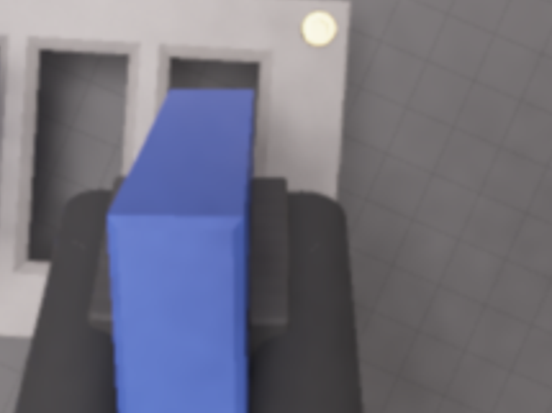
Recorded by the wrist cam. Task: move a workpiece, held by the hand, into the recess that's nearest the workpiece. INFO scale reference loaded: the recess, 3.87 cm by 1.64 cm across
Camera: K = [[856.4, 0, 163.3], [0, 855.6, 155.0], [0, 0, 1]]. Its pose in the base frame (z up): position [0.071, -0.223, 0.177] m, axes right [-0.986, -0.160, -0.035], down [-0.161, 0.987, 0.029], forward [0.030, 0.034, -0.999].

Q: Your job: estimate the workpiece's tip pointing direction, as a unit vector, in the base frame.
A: [-0.04, -0.28, -0.96]
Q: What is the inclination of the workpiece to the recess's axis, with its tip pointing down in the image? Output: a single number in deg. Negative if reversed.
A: -16
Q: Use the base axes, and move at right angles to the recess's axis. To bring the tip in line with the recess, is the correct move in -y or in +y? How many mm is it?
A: -y, 3.7 mm
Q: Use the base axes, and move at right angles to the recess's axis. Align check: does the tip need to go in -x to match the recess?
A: no
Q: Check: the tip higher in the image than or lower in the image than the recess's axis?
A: lower
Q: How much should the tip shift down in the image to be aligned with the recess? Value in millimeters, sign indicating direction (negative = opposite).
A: -3.8
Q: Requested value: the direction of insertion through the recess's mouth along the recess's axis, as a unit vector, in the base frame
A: [0.00, 0.00, -1.00]
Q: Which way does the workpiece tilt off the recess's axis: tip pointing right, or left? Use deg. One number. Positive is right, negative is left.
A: 5
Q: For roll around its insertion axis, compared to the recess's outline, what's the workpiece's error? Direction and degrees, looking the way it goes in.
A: Counterclockwise 4°
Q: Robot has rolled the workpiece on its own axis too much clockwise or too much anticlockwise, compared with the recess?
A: anticlockwise
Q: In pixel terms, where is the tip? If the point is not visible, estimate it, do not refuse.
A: (213, 193)
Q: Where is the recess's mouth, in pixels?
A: (208, 167)
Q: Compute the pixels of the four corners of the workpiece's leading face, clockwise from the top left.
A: (176, 94), (246, 94), (248, 287), (182, 286)
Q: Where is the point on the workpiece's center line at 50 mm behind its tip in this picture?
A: (185, 349)
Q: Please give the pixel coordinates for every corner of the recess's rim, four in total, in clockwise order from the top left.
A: (169, 55), (261, 61), (247, 278), (155, 272)
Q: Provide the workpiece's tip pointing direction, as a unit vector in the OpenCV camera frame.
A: [0.12, -0.30, 0.95]
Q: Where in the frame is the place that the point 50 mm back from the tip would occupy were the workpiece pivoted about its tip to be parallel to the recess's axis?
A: (224, 228)
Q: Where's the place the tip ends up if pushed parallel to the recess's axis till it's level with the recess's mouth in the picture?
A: (211, 188)
